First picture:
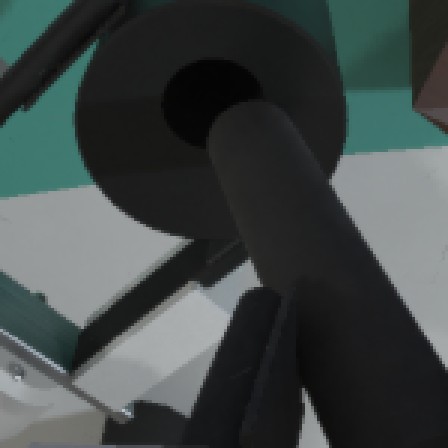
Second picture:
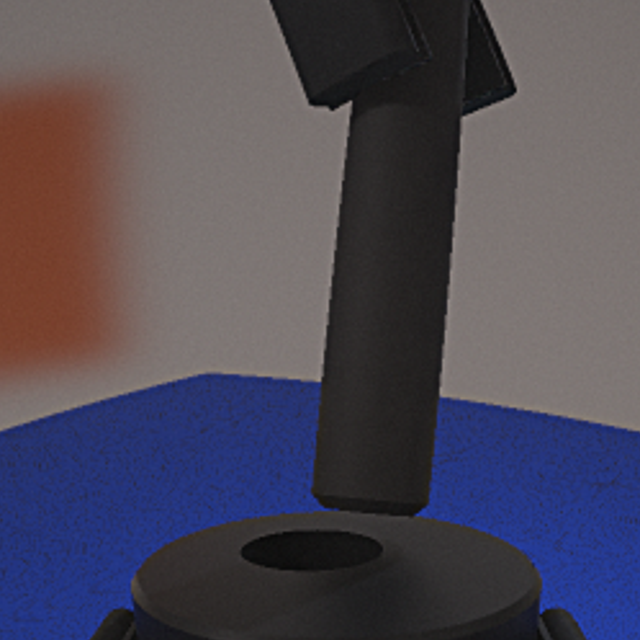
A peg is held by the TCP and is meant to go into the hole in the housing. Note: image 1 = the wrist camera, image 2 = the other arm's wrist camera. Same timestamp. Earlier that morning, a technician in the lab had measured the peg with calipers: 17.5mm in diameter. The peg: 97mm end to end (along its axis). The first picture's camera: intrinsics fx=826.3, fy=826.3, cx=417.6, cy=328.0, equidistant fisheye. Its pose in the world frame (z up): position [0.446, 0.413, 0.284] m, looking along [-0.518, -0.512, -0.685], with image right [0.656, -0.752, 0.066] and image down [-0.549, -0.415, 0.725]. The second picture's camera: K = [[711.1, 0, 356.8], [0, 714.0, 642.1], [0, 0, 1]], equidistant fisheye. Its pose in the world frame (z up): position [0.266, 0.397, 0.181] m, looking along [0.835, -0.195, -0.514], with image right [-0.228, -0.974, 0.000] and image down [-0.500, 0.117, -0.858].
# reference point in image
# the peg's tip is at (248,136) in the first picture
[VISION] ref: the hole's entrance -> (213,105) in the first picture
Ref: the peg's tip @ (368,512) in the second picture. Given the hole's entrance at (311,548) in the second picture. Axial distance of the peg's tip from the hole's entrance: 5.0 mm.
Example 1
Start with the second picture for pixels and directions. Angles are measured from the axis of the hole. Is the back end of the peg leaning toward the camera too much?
No
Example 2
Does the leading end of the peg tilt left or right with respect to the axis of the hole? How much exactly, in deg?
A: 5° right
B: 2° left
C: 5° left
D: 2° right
C
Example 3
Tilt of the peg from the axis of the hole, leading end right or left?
left
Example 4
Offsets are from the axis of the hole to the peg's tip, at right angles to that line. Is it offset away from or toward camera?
Away
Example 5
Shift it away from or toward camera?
Toward
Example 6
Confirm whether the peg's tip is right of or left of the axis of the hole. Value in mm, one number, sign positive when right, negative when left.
8.5
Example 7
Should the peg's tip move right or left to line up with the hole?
left
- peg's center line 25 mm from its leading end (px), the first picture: (277,194)
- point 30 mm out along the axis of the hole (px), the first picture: (205,183)
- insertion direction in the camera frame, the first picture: [-0.16, -0.67, 0.72]
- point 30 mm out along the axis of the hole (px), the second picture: (308,342)
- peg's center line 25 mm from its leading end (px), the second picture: (384,346)
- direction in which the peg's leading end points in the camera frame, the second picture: [-0.09, 0.97, 0.21]
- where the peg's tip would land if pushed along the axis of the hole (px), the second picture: (368,544)
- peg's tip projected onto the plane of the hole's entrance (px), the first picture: (249,125)
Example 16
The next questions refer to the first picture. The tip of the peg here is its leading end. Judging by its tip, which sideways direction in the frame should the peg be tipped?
Right
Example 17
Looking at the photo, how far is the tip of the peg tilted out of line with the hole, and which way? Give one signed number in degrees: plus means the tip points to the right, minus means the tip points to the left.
-12°
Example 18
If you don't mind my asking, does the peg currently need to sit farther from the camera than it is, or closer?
closer
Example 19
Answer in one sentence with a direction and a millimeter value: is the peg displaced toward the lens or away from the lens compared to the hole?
It is displaced 4.3 mm away from the lens.
